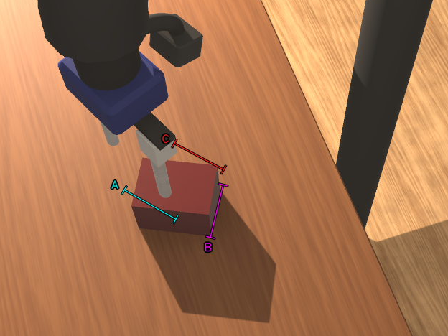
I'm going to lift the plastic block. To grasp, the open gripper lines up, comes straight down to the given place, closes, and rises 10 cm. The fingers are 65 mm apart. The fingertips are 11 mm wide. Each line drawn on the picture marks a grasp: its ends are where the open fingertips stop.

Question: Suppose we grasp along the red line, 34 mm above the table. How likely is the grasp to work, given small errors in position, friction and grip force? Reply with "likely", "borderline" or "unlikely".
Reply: unlikely
